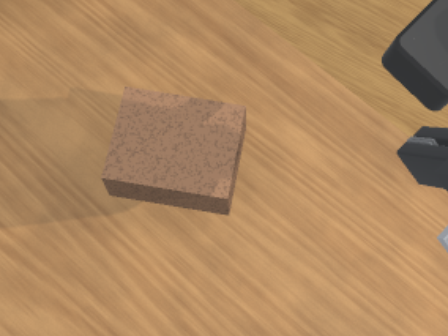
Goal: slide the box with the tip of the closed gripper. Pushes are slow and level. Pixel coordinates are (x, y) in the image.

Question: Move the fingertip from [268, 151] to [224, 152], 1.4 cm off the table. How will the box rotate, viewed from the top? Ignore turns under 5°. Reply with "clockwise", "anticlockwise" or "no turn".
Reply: no turn
